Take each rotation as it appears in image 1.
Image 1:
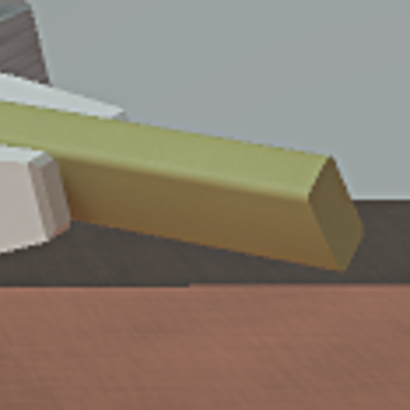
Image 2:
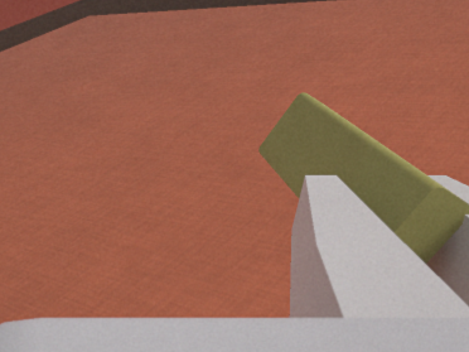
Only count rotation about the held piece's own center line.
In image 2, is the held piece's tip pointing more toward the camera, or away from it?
Away
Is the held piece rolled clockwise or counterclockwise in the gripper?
Counterclockwise
